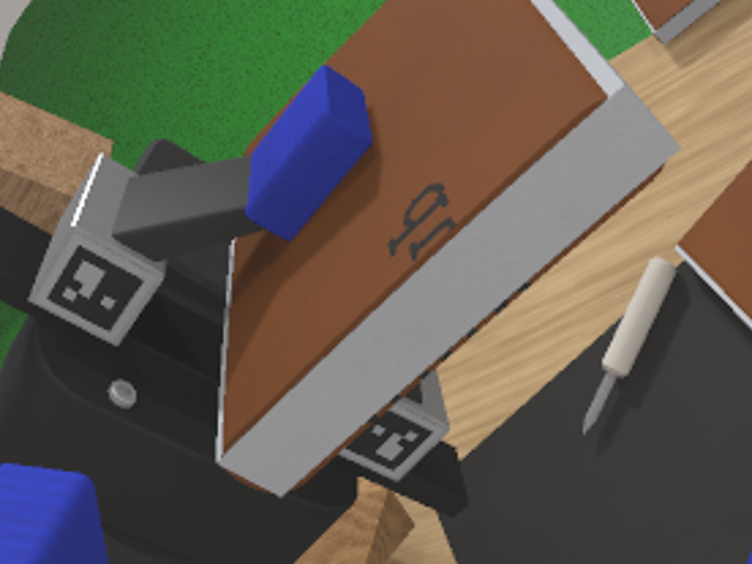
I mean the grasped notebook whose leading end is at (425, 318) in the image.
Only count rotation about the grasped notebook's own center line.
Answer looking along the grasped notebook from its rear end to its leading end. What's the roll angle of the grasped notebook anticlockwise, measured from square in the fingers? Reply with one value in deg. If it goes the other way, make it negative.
5
